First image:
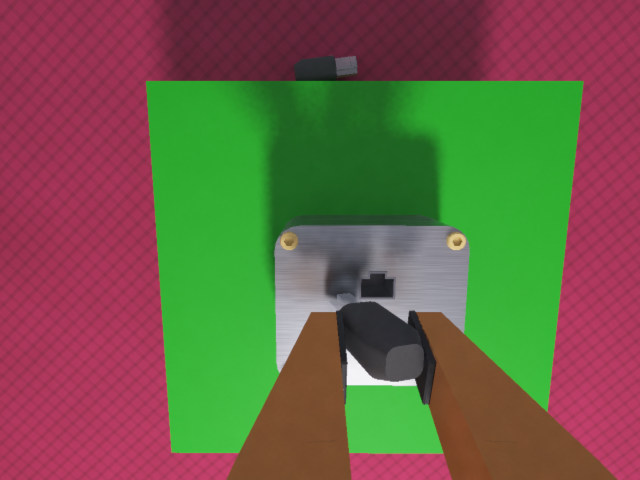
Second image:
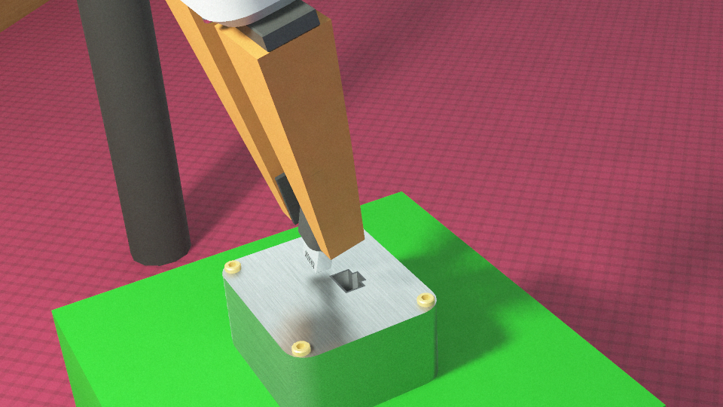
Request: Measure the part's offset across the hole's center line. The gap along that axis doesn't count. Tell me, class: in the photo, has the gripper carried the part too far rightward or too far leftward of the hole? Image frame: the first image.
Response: It has carried it too far leftward.
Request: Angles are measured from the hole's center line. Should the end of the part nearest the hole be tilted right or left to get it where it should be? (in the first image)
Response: right
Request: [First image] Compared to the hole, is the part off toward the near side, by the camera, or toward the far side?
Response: Toward the far side, 1 mm.
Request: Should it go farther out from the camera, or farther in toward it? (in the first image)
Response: Farther in toward the camera, 1 mm.
